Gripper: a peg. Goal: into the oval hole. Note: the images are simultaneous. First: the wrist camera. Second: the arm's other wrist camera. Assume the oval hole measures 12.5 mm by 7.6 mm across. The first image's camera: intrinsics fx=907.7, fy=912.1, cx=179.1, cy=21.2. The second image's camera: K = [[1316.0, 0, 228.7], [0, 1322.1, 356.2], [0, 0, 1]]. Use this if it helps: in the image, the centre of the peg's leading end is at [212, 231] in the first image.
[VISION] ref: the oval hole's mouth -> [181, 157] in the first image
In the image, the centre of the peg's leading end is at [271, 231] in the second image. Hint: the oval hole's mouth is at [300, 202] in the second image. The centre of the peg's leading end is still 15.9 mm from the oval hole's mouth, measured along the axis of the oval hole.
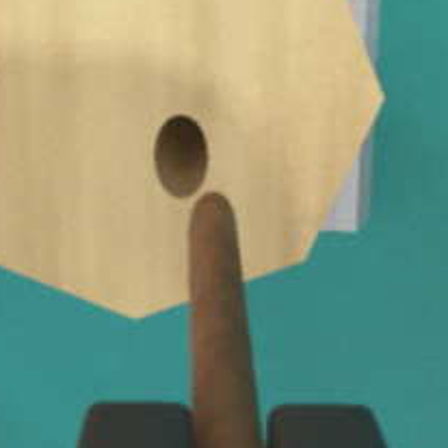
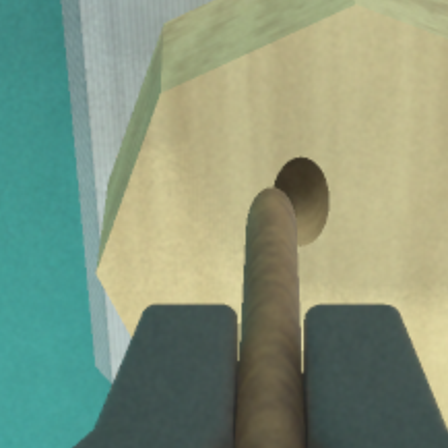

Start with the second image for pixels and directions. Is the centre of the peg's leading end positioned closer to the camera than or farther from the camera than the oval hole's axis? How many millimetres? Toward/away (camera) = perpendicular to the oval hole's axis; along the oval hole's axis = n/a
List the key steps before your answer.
The second image: leading end at [271, 231], oval hole at [300, 202]
The first image: leading end at [212, 231], oval hole at [181, 157]
Let g be the gap along the axis, d the offset away from the second image's camera, and s the offset to the right in the second image
s ≈ -4.2 mm
In the second image it looks 2.6 mm out along the axis: 0.39 g + 0.92 d + 0.03 s = 2.6
In the first image it looks 8.4 mm out along the axis: 0.39 g - 0.88 d + 0.27 s = 8.4
Solving: g = 15.9 mm, d = -3.8 mm
=> 3.8 mm closer
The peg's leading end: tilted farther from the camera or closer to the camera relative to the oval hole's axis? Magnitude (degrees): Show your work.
If it were straight, the peg would be seen about 24° from end-on
It's seen about 21° from end-on
Its tail end leans 24 - 21 = 3° closer to the camera, so its leading end points farther from the camera
=> 3 deg farther
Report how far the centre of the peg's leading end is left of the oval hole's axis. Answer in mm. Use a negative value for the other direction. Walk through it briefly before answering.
Leading end at [271, 231], oval hole at [300, 202]
Gap along the axis ≈ 15.9 mm
Pushed straight in, it lands at [264, 181]
Its miss has a component of 32.4 px left
Scale that way ≈ 7.7 px/mm
Offset = 32.4 / 7.7 = 4.2 mm
=> 4.2
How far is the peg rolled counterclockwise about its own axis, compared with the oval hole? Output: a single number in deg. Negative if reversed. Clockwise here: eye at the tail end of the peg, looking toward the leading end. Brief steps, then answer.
Across its leading end, its midline runs from [246, 231] to [296, 231]
Matched to the oval hole, that would run from [246, 231] to [296, 230]
So it's rolled about 1° clockwise
=> -1
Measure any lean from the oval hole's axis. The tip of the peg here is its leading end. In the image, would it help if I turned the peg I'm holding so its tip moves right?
No
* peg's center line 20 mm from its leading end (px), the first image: [219, 332]
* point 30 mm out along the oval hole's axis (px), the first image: [165, 266]
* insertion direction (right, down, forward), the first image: [0.06, -0.24, 0.97]
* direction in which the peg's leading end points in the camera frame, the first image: [0.00, -0.29, 0.96]
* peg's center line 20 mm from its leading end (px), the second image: [270, 300]
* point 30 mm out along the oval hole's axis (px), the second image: [321, 306]
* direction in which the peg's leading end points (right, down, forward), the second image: [0.03, -0.45, 0.89]
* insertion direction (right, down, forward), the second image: [-0.03, -0.48, 0.87]
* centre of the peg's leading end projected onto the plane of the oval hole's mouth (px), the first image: [215, 178]
